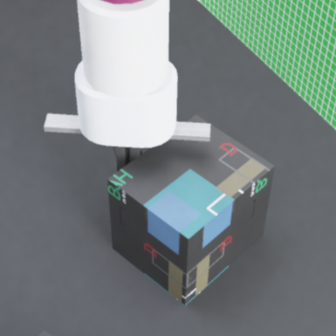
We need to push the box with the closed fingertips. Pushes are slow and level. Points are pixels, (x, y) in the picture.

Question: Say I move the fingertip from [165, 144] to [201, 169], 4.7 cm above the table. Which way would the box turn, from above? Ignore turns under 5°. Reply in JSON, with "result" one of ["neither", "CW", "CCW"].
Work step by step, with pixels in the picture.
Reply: In the picture, it goes mostly right.
The center of mass is at [190, 208].
The push's line passes above the center of mass.
Pushing right, above the center of mass, turns it clockwise.
Answer: {"result": "CW"}
